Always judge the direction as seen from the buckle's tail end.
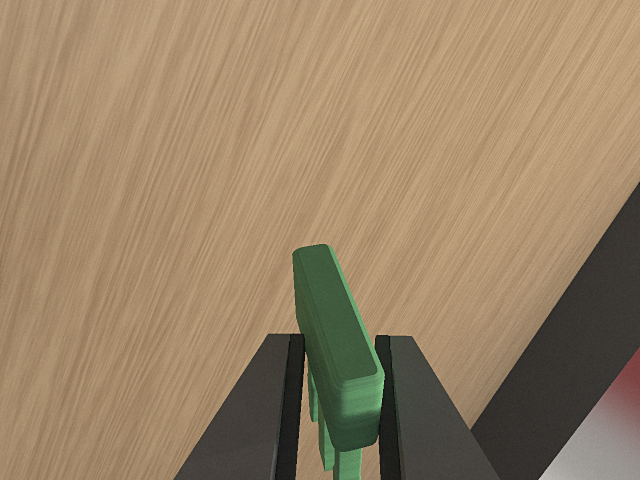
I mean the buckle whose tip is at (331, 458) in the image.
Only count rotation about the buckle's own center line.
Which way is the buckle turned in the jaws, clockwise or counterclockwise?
Counterclockwise
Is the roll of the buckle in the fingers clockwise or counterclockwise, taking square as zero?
Counterclockwise
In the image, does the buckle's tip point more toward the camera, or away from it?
Away
